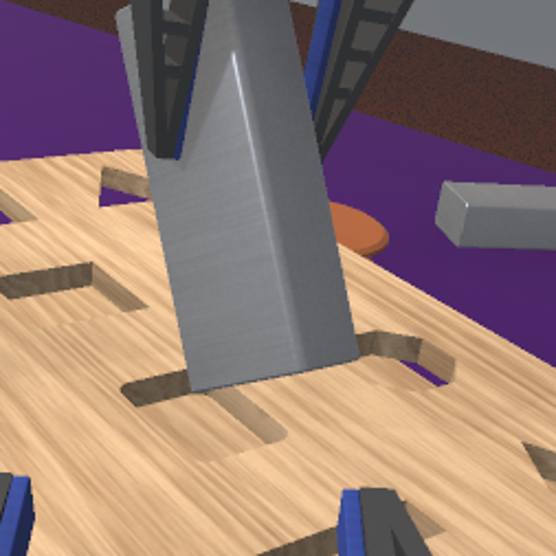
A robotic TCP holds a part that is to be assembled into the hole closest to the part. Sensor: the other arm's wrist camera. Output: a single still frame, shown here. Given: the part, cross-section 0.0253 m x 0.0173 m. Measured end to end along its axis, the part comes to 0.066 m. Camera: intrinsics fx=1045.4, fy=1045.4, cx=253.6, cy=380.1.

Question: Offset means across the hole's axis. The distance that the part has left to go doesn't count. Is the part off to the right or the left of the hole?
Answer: It's off to the right.

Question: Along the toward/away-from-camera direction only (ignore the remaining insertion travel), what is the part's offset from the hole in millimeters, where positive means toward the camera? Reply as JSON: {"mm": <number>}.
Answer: {"mm": 4}

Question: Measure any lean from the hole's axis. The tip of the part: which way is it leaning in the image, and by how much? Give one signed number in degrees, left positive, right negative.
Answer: -19°

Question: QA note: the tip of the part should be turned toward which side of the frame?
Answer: Left

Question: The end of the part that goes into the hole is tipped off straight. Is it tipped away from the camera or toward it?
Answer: toward

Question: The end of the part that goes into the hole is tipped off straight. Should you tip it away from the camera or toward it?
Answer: away

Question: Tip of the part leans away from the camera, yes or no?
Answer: No
